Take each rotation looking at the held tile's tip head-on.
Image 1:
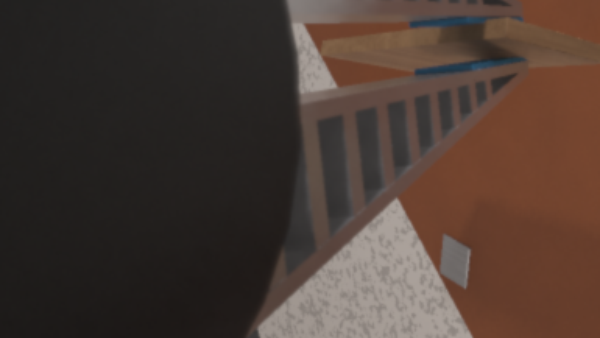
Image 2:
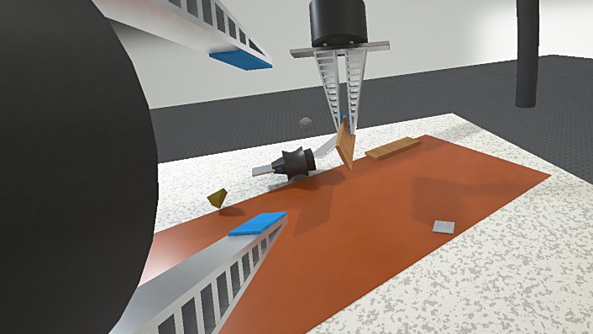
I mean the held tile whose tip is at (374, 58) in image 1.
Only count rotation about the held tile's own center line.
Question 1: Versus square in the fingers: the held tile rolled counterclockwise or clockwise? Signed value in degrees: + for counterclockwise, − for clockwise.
17
